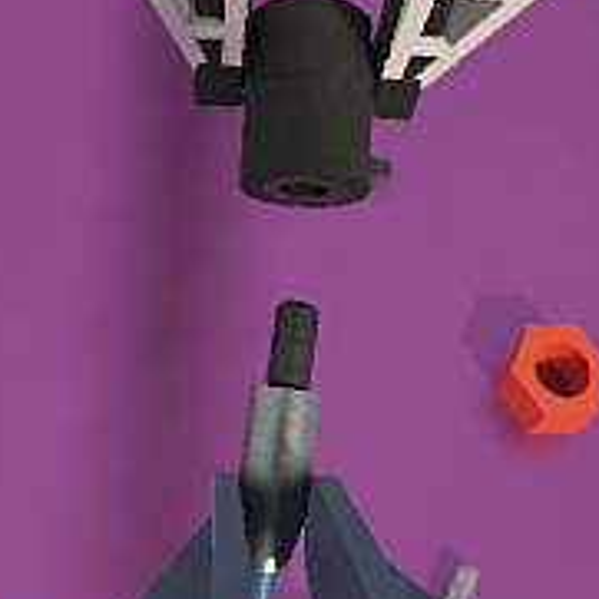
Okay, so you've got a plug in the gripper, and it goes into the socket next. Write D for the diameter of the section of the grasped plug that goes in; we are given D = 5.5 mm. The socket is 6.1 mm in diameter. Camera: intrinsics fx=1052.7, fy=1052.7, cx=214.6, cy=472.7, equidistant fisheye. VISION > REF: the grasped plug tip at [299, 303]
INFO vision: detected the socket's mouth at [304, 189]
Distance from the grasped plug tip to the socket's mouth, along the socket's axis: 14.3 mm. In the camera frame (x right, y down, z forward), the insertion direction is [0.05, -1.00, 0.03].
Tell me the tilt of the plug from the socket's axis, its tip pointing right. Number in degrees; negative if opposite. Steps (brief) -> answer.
Tip at [299, 303]
30 mm back along its center line: [264, 546]
If it were straight, that would be at [286, 549]
The difference has a component of 22.3 px left
At about 8.25 px/mm, that's 22.3 / 8.25 = 2.7 mm
Its rear end leans asin(2.7 / 30) = 5° that way, so its tip points right
Answer: 5

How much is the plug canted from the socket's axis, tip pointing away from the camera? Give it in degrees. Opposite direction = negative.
-1

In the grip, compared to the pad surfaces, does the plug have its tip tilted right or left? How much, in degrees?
Right, 6°
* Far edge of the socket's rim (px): [304, 196]
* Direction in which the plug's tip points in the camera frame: [0.14, -0.99, -0.01]
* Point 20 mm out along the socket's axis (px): [297, 348]
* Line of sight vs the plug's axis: 81°
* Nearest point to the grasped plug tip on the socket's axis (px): [299, 301]
